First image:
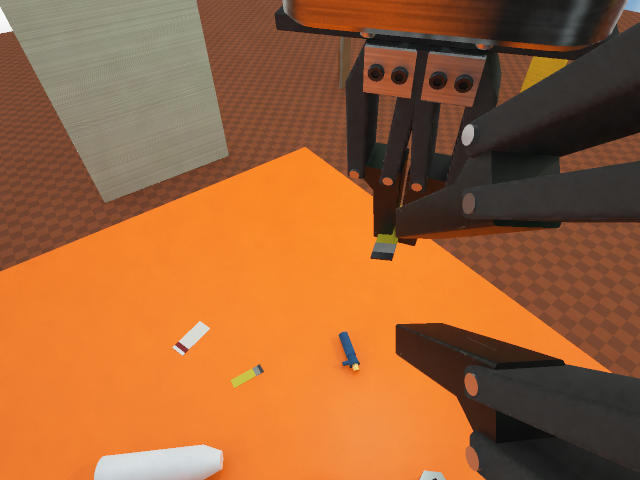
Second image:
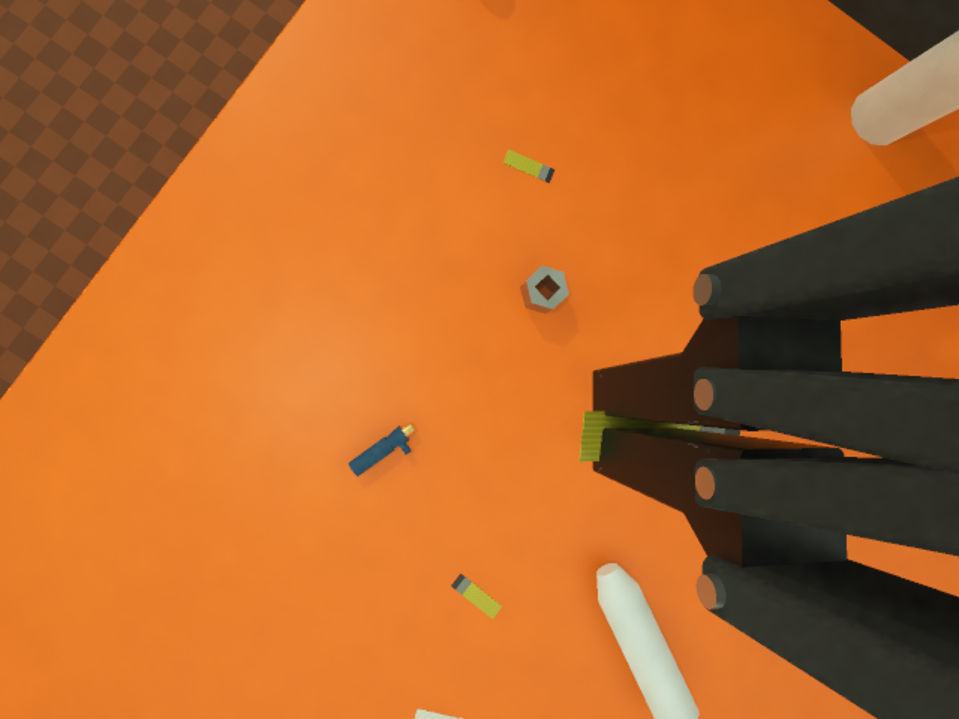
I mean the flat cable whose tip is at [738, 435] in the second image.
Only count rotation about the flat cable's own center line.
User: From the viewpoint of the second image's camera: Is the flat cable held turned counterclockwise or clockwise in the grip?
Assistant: clockwise
